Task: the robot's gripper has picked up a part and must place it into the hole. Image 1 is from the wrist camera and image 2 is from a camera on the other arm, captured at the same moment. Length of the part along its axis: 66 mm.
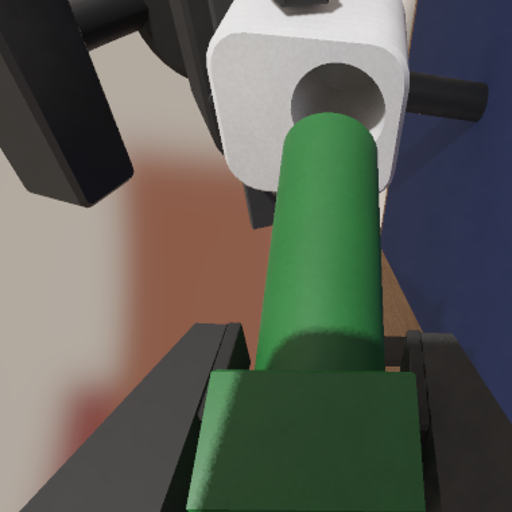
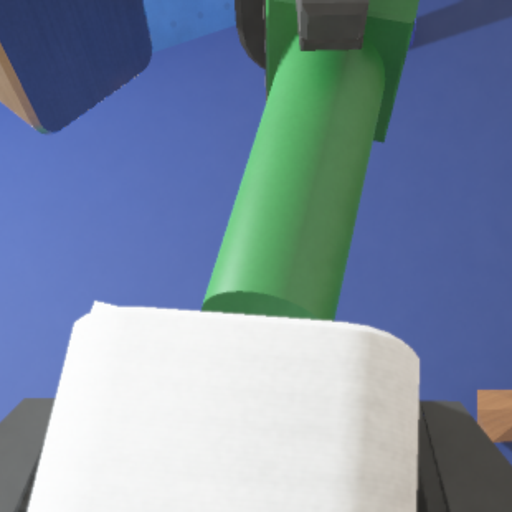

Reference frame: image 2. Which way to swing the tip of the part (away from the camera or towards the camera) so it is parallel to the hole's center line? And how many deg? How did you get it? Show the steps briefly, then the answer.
Tip at (265, 328)
50 mm back along its center line: (330, 81)
If it were straight, that would be at (297, 66)
The difference has a component of 7.6 px away from the camera
At about 5.2 px/mm, that's 7.6 / 5.2 = 1.5 mm
Its tail end leans asin(1.5 / 50) = 2° that way, so its tip points towards the camera
Answer: Away, 2°

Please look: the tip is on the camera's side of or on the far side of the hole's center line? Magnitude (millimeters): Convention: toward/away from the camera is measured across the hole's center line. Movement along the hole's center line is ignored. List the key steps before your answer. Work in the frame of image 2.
Image 2: tip at (265, 328), hole at (234, 394)
Image 1: tip at (330, 156), hole at (338, 114)
Let g be the gap along the axis, d the offset away from image 2's camera, and s the offset to the right in image 2
s ≈ 3.1 mm
In image 2 it looks 10.0 mm out along the axis: 0.96 g - 0.29 d + 0.01 s = 10.0
In image 1 it looks -0.5 mm across the axis (right is positive): 0.97 d + 0.23 s = -0.5
Solving: g = 10.0 mm, d = -1.3 mm
Answer: Camera's side, 1.3 mm

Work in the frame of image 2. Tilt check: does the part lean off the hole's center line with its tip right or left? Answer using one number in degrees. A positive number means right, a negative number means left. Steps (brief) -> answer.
Tip at (265, 328)
50 mm back along its center line: (330, 81)
If it were straight, that would be at (297, 66)
The difference has a component of 34.9 px right
At about 5.72 px/mm, that's 34.9 / 5.72 = 6.1 mm
Its tail end leans asin(6.1 / 50) = 7° that way, so its tip points left
Answer: -7
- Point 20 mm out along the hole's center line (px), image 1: (330, 172)
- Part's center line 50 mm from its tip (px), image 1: (319, 396)
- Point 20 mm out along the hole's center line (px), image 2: (251, 269)
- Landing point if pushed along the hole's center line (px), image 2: (257, 394)
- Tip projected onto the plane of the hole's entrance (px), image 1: (334, 128)

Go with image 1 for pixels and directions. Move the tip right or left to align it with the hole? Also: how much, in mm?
Right, 0.5 mm
